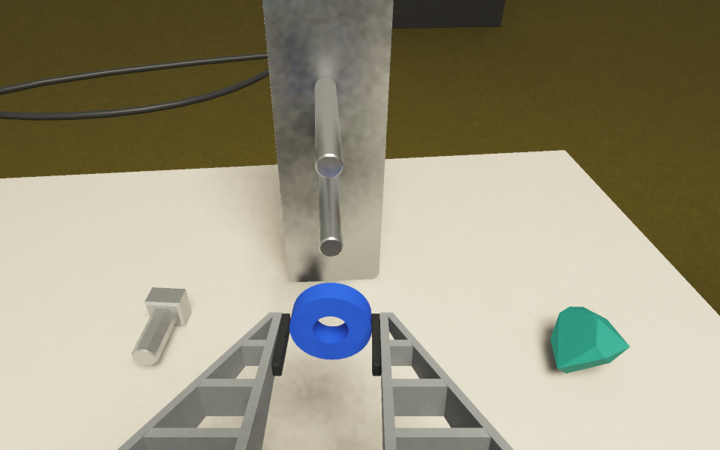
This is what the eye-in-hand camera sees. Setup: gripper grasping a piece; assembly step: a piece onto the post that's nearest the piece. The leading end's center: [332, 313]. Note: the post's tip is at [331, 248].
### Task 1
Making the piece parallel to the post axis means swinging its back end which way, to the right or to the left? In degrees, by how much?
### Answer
right, 5 degrees
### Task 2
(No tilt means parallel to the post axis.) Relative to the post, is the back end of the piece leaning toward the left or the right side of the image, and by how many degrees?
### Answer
Toward the left side, 5 degrees
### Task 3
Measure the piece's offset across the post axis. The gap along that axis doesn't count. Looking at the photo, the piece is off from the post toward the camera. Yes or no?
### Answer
No
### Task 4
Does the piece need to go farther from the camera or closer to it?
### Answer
Closer to the camera, by 4 mm.
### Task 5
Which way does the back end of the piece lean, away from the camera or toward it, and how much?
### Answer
Toward the camera, 6 degrees.
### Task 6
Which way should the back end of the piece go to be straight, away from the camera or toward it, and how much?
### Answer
Away from the camera, 6 degrees.
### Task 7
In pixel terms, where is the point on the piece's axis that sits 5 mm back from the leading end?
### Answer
[331, 325]
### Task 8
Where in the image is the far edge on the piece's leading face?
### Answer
[333, 342]
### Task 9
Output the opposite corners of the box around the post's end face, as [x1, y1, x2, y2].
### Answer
[320, 239, 342, 256]
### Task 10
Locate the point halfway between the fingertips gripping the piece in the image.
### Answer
[331, 318]
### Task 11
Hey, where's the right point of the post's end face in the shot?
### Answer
[342, 247]
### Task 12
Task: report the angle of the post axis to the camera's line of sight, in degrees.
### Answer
40 degrees
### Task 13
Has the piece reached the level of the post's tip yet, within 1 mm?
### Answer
no
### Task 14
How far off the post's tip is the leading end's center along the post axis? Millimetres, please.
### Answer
23 mm
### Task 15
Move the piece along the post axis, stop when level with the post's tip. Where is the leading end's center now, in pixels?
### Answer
[330, 258]
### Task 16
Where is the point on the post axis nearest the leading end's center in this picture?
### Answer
[333, 302]
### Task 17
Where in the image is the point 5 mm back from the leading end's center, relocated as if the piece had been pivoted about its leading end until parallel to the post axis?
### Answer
[332, 327]
